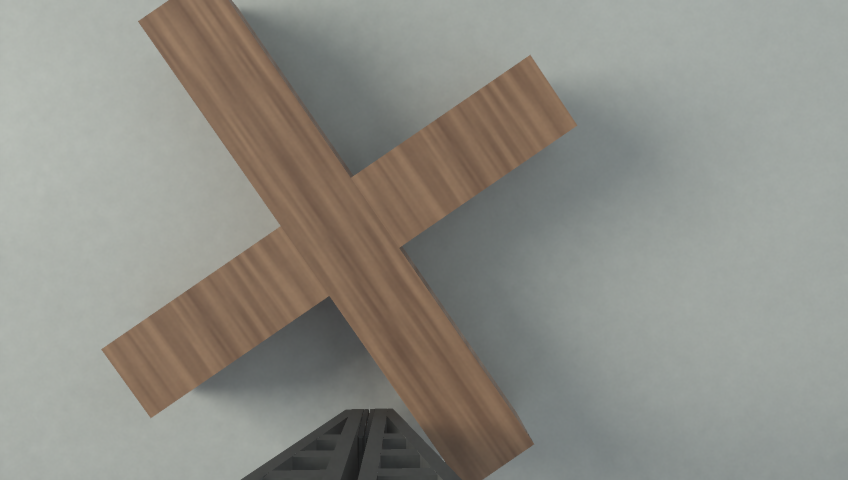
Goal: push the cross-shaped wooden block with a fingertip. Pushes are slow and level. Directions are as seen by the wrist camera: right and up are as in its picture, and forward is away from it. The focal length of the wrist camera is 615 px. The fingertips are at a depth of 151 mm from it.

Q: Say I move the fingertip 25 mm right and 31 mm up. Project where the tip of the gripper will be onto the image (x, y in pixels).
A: [473, 312]

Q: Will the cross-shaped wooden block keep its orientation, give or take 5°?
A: No

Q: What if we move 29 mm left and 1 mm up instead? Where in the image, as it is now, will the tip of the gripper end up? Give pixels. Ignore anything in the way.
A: [252, 434]

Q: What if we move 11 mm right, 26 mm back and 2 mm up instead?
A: [414, 466]
